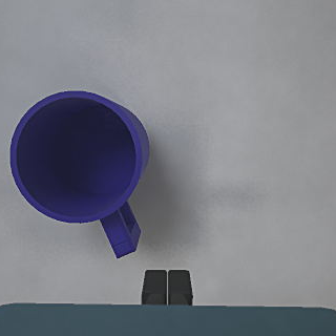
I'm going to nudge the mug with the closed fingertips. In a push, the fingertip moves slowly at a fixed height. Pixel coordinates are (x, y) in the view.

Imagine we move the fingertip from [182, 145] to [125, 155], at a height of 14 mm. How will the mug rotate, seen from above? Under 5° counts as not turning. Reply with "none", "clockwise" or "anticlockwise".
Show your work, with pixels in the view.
In the view, it goes mostly left.
The center of mass is at [96, 161]. Projected to the push's height, it's at [101, 158].
The push's line passes through the center of mass.
Pushing left, through the center of mass, slides it with almost no turn.
Answer: none
